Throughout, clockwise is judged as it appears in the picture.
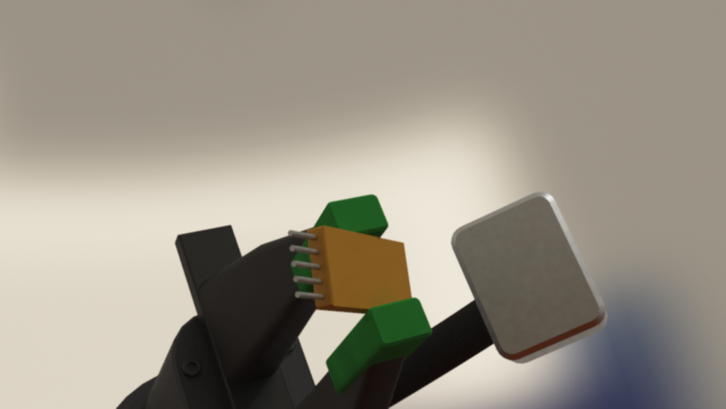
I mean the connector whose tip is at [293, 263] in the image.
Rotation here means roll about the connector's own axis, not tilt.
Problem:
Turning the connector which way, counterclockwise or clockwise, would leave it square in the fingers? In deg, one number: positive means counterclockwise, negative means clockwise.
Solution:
15
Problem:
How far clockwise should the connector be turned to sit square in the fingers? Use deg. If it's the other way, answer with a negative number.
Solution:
-15
